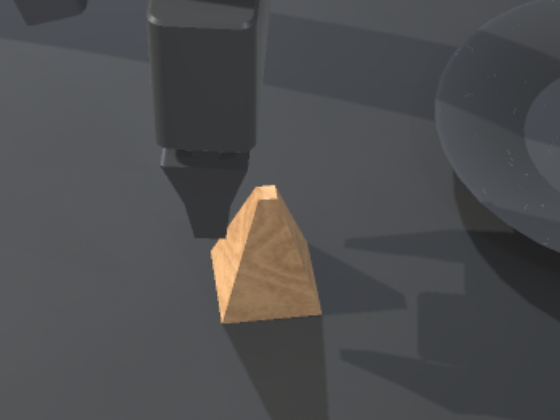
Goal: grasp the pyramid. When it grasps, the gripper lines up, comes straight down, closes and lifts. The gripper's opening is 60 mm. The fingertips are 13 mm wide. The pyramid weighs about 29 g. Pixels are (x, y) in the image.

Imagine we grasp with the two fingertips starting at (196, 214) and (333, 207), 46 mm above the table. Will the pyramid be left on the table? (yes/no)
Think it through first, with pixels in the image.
Way in: clear.
The fingers overlap it by 11 mm from their tips.
Width at the pads: 14 mm
Once gripped, the pads press on it about 20° from head-on.
Weight: about 29 g
Center of mass: (265, 256), 1 mm horizontally from the middle of where it's gripped
The pads can hold that.
Answer: no
